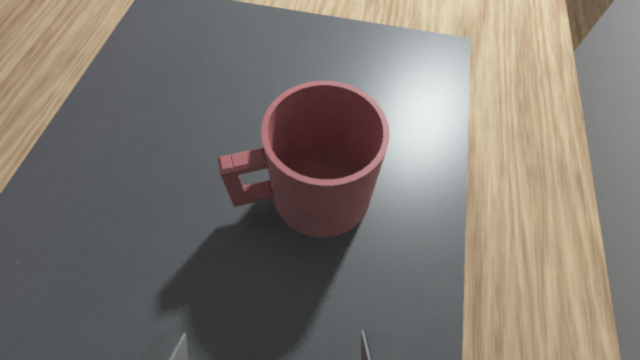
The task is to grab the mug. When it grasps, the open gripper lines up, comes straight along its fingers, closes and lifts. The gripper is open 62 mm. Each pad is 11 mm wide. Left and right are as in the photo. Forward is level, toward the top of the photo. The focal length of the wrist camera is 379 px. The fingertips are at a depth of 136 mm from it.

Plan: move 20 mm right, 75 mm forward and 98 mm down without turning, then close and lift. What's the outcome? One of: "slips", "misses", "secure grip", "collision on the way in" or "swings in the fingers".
misses

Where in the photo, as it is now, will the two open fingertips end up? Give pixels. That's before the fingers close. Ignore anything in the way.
(277, 240) and (368, 239)

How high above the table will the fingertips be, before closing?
11 mm

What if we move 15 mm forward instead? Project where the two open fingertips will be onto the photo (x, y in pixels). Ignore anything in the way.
(193, 303) and (358, 300)

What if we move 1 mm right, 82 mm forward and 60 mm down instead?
(241, 207) and (344, 206)

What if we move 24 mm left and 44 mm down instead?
(161, 355) and (297, 353)

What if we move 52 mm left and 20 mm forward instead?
(58, 288) and (223, 286)

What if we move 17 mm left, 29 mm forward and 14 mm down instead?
(167, 274) and (313, 272)
